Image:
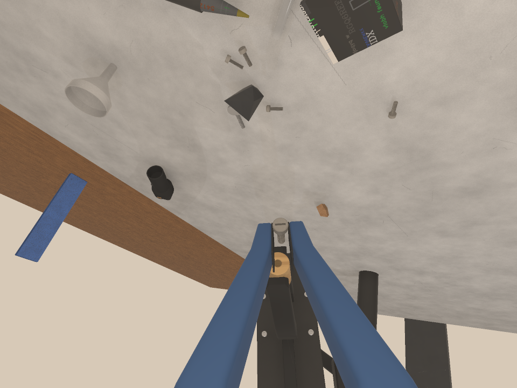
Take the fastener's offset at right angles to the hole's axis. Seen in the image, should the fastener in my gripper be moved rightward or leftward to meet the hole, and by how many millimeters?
Leftward, 4.1 mm
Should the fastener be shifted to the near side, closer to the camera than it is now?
Yes
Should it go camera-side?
Yes.
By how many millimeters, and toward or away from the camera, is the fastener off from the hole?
5.2 mm away from the camera.
